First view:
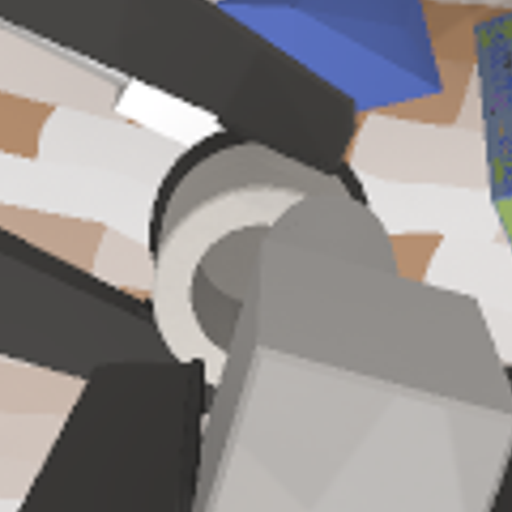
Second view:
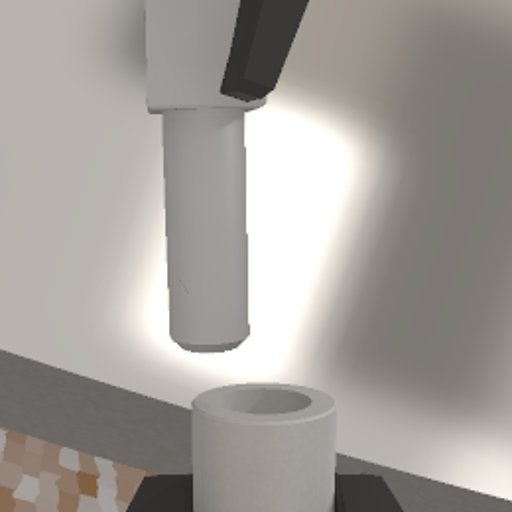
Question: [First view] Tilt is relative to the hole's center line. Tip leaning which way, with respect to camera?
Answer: Away from the camera.
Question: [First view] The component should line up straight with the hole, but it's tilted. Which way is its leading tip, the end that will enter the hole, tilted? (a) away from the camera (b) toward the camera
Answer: a
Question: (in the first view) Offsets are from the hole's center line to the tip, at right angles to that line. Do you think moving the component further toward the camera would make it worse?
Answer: Yes
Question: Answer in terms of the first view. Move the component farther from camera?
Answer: Yes
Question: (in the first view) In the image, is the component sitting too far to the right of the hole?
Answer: Yes
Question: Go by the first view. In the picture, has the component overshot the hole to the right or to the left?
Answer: It has overshot to the right.
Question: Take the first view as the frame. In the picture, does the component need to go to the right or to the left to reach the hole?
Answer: It needs to go to the left.
